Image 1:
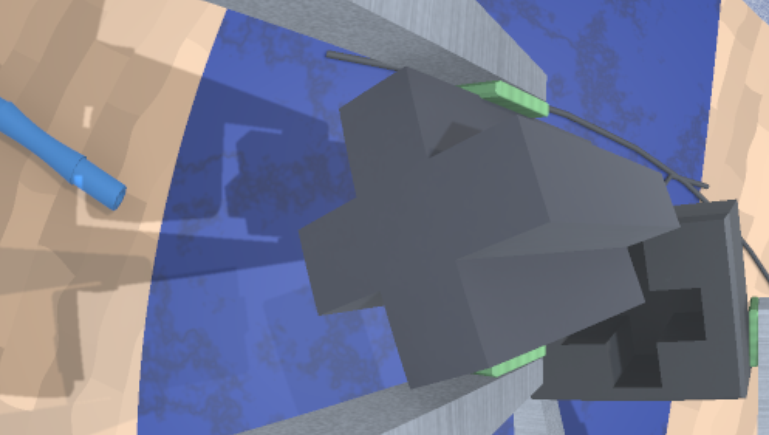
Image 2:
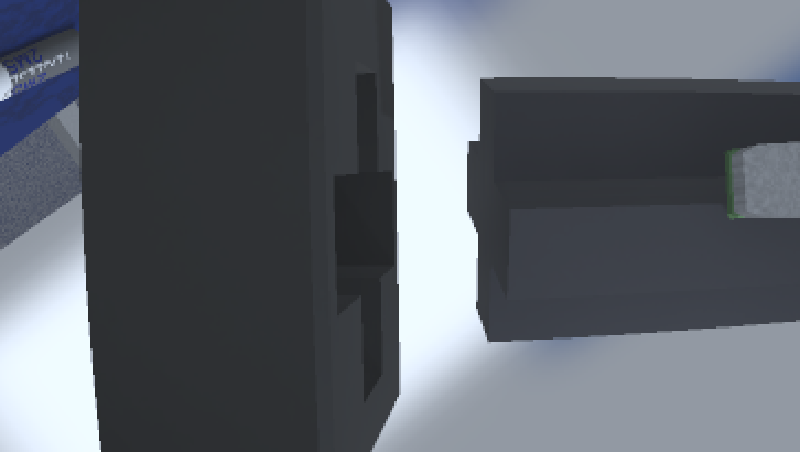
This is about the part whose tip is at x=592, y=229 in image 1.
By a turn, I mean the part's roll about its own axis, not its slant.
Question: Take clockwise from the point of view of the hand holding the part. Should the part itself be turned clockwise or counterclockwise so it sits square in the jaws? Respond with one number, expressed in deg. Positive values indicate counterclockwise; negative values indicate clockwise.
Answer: -20

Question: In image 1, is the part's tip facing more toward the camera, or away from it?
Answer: away

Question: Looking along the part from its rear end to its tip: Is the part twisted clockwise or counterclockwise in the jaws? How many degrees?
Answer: 20 degrees counterclockwise
